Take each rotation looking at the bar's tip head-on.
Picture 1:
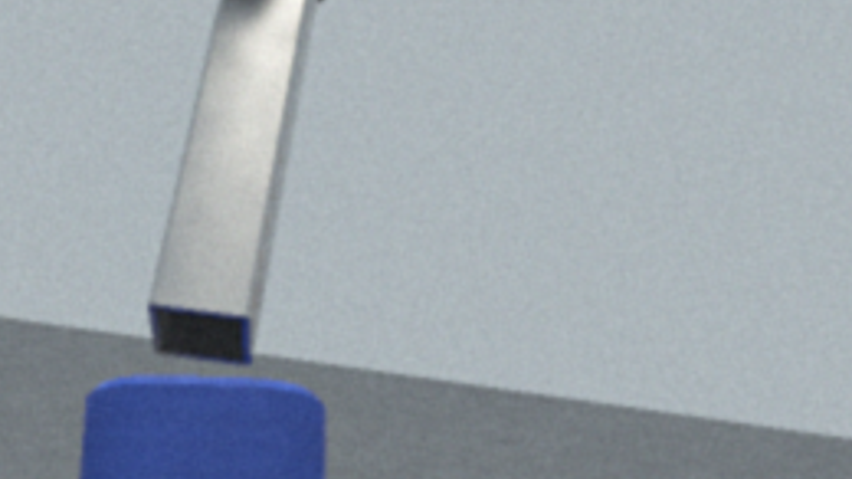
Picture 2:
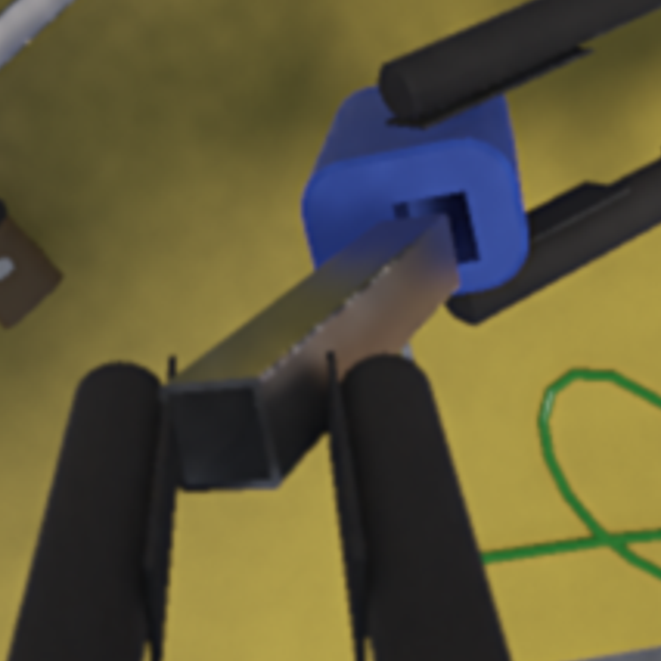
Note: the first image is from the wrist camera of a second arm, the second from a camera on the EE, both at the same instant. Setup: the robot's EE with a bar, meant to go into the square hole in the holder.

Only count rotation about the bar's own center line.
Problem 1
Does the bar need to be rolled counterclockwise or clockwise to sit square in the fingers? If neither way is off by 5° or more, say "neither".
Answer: Counterclockwise

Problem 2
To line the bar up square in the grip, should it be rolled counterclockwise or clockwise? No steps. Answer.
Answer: Counterclockwise
